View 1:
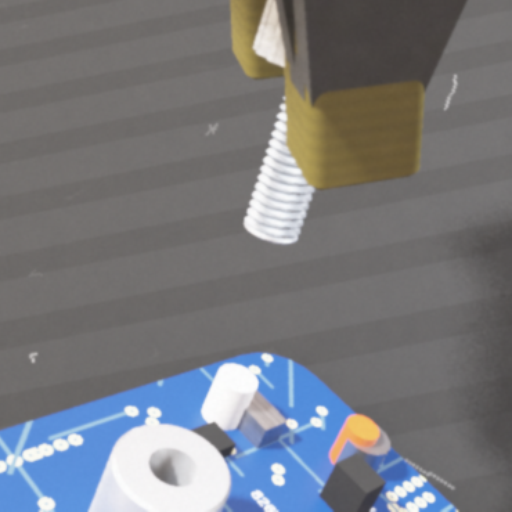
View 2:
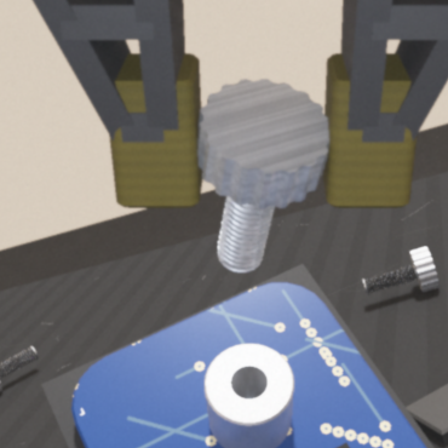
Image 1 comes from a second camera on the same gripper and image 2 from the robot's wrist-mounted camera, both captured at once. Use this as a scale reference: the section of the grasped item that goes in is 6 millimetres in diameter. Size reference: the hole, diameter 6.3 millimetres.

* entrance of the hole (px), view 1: [173, 466]
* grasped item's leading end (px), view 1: [270, 232]
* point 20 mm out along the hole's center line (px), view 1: [229, 337]
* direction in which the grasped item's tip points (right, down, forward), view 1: [-0.31, 0.91, 0.27]
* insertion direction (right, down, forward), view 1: [-0.37, 0.84, 0.39]
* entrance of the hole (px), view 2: [249, 382]
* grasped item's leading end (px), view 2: [239, 255]
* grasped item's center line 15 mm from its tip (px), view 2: [255, 177]
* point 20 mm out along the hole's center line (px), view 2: [247, 319]
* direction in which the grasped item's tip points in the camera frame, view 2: [-0.15, 0.60, 0.79]
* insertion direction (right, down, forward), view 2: [0.00, 0.58, 0.81]
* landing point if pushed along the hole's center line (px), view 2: [244, 377]
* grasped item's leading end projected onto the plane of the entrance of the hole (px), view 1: [167, 471]

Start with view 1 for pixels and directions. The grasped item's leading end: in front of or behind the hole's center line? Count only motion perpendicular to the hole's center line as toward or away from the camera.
in front

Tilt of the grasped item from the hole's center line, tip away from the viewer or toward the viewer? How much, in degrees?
7° toward

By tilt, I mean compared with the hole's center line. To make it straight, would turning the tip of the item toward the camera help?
No

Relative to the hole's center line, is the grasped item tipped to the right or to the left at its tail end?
left

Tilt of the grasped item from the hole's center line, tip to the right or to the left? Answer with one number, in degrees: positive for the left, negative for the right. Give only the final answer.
-5

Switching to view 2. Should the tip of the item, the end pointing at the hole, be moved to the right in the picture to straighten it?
Yes

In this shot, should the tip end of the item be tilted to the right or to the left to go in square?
It should be tilted to the right.

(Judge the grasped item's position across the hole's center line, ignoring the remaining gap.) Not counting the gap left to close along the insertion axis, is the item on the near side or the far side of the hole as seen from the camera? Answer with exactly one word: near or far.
far

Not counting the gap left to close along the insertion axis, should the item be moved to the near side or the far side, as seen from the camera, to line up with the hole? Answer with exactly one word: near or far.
near
